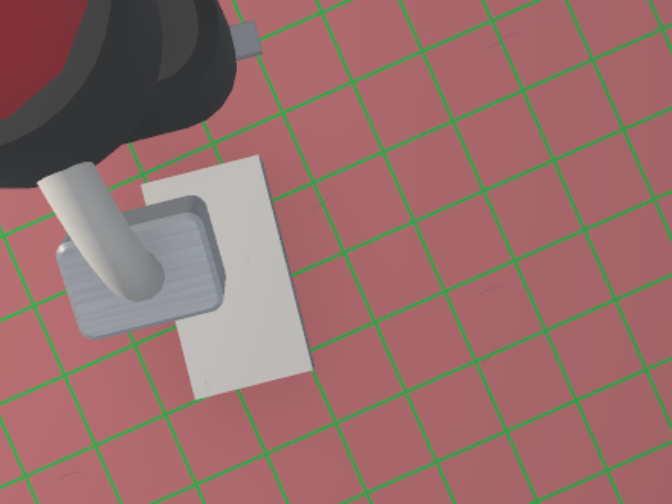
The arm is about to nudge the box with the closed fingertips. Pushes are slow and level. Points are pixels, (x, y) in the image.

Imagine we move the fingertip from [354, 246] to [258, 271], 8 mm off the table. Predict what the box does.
It slides along with almost no turn.
